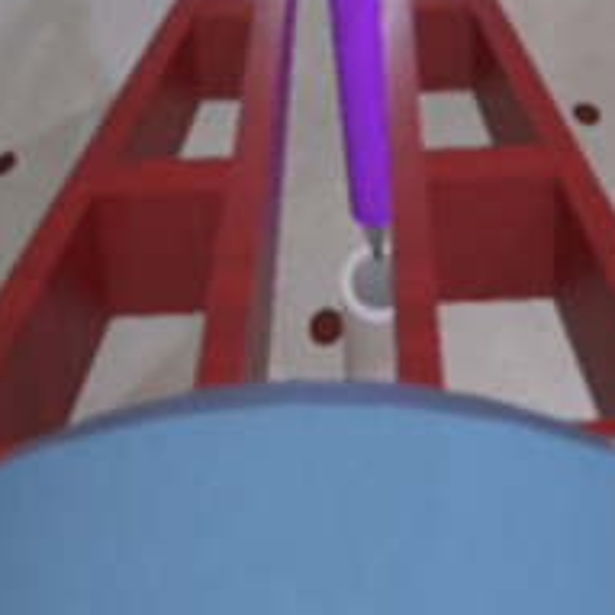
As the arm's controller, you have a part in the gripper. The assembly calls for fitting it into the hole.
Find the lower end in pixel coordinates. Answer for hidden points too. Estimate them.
[378, 258]

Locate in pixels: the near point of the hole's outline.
[380, 309]

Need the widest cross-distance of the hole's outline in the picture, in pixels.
56

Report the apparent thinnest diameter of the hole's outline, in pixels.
55

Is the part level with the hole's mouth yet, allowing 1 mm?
No

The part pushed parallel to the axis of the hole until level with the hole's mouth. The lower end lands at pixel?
[379, 281]

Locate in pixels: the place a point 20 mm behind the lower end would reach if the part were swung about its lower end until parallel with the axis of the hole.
[374, 161]

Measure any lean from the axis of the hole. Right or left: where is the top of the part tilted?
left

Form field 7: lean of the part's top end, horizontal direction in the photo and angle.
Left, 2.7°

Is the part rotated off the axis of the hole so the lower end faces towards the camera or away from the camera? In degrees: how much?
0.3° away
